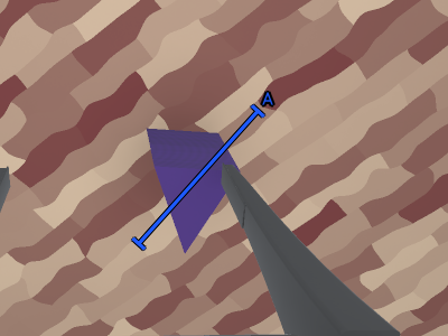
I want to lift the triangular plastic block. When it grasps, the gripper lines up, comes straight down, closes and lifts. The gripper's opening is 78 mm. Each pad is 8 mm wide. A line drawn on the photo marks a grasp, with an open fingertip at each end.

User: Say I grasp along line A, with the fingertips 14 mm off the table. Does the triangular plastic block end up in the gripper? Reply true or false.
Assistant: true
